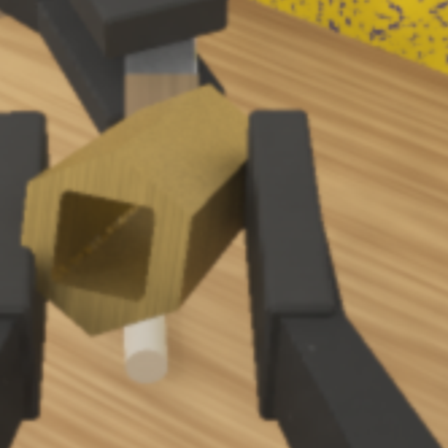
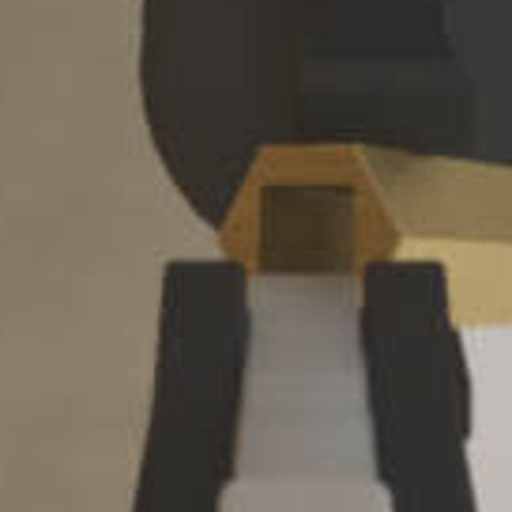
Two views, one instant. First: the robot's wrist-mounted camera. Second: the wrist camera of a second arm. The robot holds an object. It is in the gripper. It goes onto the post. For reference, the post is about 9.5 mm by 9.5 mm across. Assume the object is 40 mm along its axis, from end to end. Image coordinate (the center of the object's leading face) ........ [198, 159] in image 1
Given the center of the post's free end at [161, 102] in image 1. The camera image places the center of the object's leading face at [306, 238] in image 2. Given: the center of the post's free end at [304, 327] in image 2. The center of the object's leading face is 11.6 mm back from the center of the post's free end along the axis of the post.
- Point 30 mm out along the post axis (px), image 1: [164, 264]
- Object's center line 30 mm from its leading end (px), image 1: [131, 220]
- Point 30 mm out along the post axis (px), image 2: [304, 230]
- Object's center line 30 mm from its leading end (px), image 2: [436, 245]
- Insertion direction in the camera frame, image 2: [0.00, 0.31, -0.95]
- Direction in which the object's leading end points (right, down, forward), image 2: [-0.46, 0.00, -0.89]
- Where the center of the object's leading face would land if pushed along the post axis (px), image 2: [306, 276]
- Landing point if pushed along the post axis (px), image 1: [196, 101]
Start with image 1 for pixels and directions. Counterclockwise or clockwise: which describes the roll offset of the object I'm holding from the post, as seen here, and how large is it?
Clockwise, 4°.
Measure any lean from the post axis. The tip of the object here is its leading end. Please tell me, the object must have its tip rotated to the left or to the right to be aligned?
To the left.
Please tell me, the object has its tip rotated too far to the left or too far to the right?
Too far to the right.
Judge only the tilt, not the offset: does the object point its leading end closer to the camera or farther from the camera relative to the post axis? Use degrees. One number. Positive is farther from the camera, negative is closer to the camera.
29
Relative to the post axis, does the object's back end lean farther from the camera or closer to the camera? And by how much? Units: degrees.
Closer, 29°
